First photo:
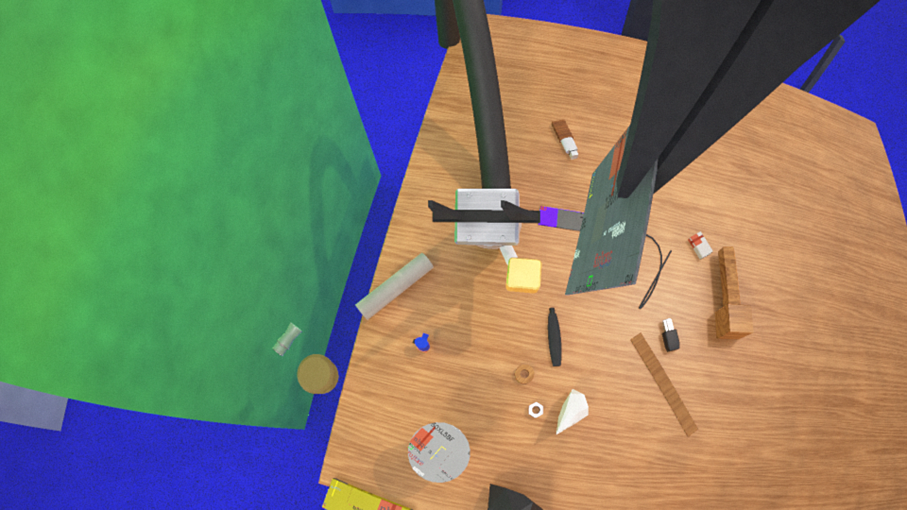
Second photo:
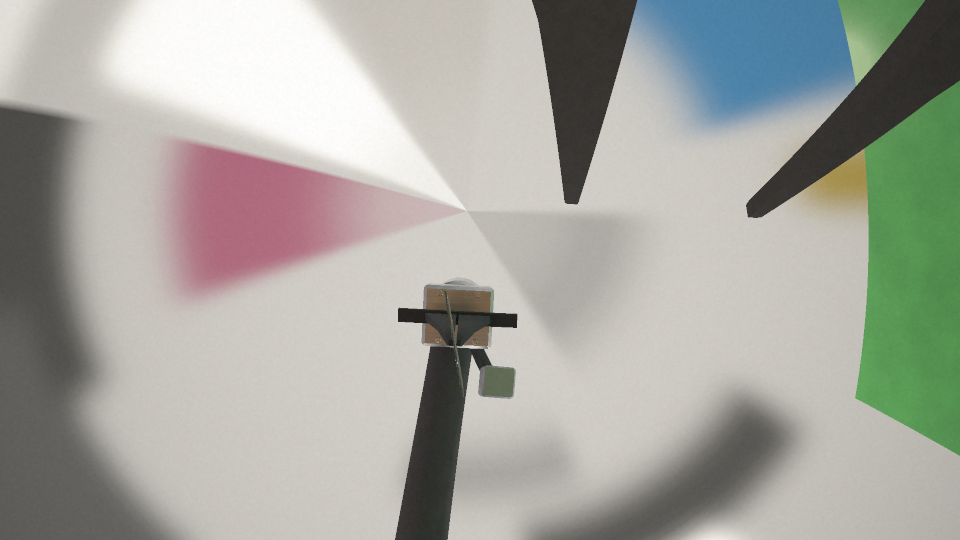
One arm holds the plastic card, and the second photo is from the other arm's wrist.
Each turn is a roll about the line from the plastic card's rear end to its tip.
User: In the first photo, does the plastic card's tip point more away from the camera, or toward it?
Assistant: Away

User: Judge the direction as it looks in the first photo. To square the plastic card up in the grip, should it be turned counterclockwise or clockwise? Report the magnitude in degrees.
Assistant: Counterclockwise, 12°

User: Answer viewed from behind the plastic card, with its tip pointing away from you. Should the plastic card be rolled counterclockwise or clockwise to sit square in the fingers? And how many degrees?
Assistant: Counterclockwise, 12°
